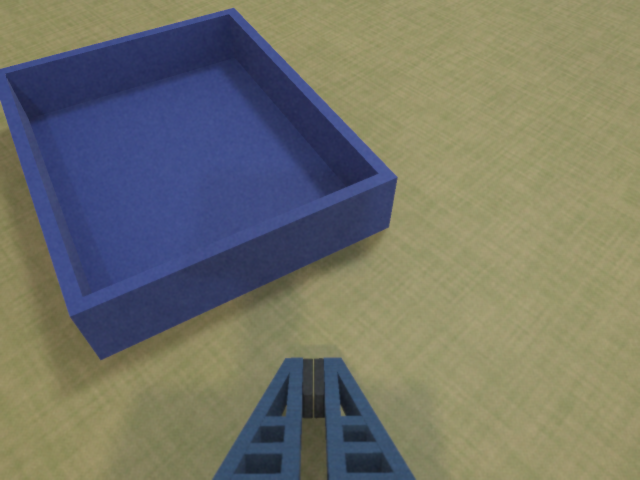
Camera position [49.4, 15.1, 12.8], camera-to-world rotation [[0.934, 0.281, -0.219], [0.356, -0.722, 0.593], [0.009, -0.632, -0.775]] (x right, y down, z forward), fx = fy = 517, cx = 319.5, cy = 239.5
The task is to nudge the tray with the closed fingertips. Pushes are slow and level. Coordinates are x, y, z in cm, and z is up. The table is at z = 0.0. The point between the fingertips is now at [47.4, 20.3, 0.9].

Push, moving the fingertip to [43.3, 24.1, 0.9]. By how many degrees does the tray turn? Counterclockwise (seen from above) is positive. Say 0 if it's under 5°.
0
